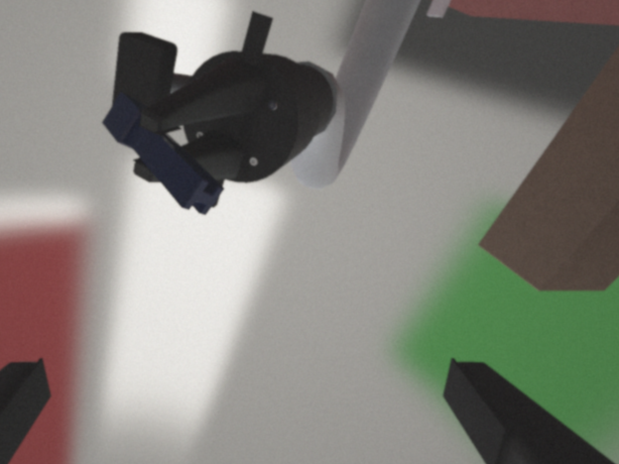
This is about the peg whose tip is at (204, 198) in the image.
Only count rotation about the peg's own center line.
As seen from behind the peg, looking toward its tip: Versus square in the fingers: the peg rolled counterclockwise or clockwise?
Counterclockwise
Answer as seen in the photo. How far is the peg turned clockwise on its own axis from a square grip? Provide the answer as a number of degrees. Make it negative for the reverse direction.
25.1
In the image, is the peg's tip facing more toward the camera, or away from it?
Toward
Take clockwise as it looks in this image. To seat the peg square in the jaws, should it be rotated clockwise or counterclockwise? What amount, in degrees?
Counterclockwise, 25.1°
